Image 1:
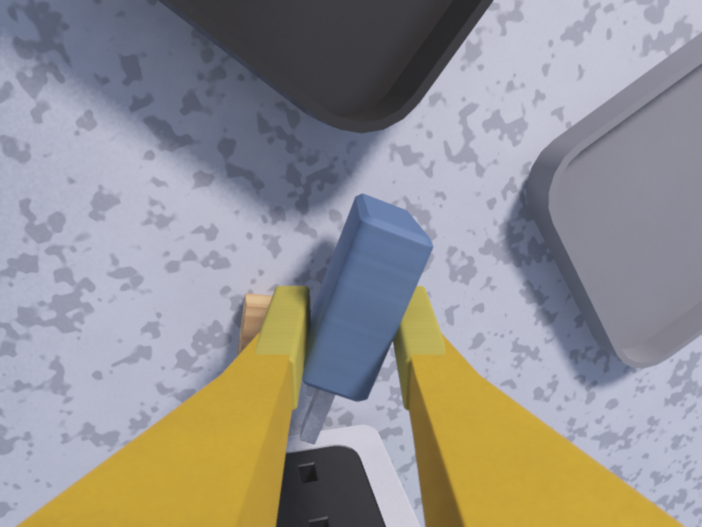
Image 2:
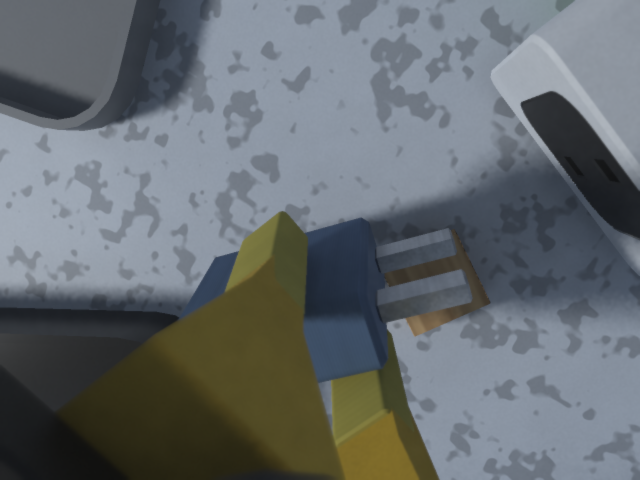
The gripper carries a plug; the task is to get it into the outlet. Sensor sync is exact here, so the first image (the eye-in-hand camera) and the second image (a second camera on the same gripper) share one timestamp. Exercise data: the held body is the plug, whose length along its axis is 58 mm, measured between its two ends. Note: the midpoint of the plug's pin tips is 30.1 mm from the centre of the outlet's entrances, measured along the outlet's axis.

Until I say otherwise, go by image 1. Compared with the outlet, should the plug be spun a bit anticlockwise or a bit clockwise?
anticlockwise

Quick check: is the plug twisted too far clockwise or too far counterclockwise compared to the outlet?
clockwise

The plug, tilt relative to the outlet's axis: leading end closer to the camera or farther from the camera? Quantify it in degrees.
closer, 3.4°

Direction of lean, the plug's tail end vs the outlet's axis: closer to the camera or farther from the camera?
farther

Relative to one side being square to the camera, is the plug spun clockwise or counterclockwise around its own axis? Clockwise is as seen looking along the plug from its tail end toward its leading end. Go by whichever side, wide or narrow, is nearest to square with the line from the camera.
counterclockwise

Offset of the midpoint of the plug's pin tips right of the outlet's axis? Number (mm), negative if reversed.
-0.2

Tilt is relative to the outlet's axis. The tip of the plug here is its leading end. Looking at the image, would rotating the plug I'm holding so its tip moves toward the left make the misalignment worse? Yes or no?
Yes

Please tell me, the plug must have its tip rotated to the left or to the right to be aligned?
To the right.
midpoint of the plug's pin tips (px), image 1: x=310, y=412
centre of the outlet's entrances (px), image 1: x=313, y=499
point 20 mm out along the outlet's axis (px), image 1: x=311, y=442
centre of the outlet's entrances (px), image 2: x=588, y=169
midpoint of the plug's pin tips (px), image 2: x=460, y=260
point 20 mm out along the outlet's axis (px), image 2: x=501, y=230
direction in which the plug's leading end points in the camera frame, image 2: [0.95, -0.26, -0.19]
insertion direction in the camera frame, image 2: [0.78, -0.59, -0.21]
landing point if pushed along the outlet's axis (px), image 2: x=589, y=170
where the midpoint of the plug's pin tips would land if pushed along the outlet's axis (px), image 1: x=312, y=499
